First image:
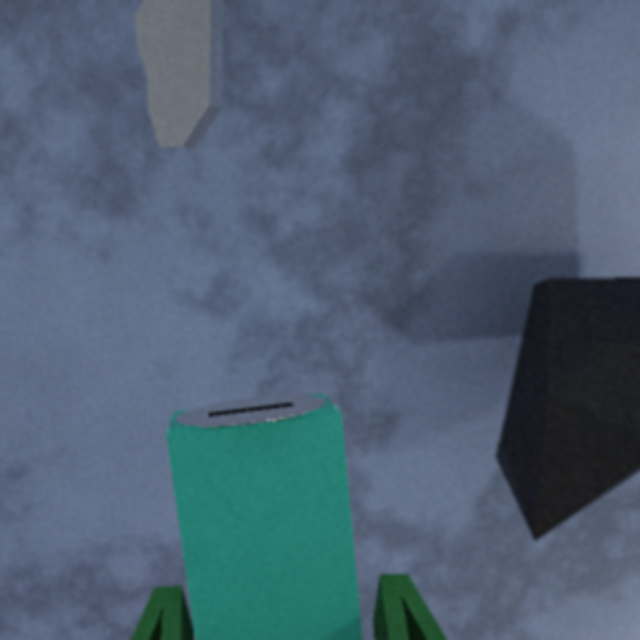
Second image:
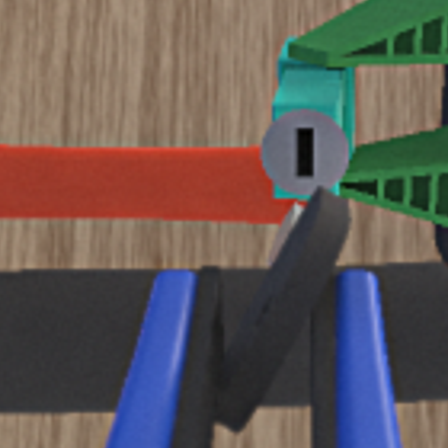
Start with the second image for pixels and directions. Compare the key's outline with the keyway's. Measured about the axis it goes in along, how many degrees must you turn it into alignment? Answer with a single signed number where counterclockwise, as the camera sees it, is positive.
+29 degrees

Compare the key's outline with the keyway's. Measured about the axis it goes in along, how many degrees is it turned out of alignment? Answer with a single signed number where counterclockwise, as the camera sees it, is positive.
-29 degrees

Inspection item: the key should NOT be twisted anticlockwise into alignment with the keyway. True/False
False

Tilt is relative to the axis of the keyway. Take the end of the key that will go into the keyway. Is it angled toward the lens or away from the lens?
Away from the lens

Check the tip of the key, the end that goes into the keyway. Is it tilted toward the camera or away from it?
Away from it

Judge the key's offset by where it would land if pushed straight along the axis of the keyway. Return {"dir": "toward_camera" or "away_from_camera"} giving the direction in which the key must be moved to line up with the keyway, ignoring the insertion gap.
{"dir": "toward_camera"}

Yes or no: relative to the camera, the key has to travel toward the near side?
Yes

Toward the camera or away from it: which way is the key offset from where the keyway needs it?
Away

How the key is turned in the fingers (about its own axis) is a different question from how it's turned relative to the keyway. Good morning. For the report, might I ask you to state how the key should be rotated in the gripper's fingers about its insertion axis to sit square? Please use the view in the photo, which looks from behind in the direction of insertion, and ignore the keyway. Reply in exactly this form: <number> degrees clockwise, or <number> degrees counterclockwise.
29 degrees counterclockwise

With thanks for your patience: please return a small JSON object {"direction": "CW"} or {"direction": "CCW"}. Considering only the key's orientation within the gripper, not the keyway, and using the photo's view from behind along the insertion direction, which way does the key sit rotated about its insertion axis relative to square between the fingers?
{"direction": "CW"}
